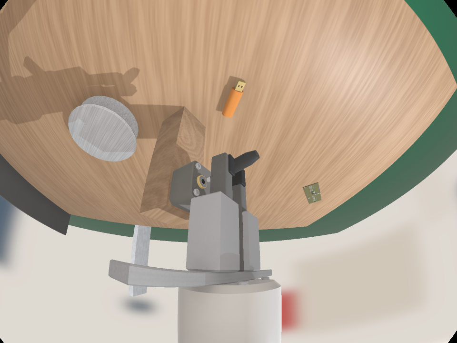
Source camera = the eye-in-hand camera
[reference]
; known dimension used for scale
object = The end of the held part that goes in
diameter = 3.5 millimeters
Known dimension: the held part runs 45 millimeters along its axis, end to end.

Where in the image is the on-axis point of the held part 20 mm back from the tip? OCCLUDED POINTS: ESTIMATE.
(228, 169)

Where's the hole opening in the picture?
(203, 181)

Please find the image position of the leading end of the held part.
(207, 180)

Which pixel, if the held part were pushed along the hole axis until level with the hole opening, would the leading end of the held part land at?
(203, 182)

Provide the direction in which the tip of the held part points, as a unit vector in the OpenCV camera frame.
[-0.80, 0.41, 0.44]

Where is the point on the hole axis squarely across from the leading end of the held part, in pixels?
(207, 179)

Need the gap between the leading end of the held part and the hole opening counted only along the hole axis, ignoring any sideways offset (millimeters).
4

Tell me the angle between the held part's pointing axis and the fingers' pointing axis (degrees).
97

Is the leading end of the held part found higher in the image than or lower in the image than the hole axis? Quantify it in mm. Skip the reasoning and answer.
0 mm

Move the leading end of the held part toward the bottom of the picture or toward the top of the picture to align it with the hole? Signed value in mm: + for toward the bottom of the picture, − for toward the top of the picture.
0

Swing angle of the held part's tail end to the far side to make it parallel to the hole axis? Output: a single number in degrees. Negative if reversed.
1

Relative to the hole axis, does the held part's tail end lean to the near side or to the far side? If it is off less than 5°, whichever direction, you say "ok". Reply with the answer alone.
ok

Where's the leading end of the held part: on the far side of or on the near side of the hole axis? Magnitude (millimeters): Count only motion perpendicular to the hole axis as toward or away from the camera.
0 mm
